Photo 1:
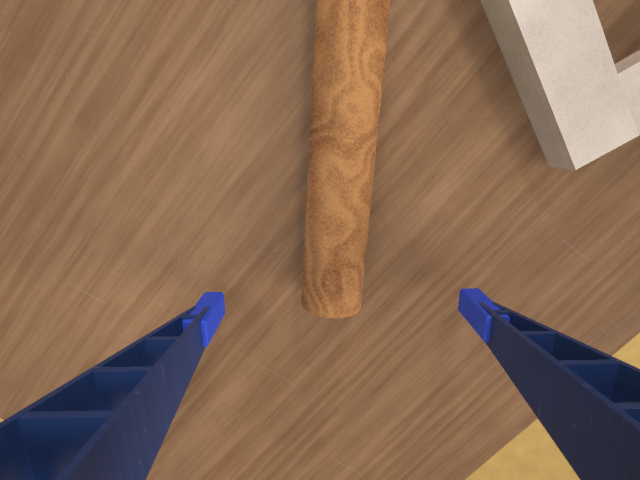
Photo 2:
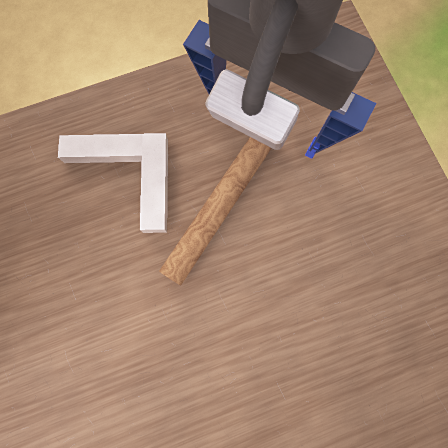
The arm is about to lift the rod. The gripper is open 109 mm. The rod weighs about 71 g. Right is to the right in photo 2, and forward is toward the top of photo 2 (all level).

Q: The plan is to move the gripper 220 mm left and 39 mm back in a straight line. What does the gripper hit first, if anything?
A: The rod
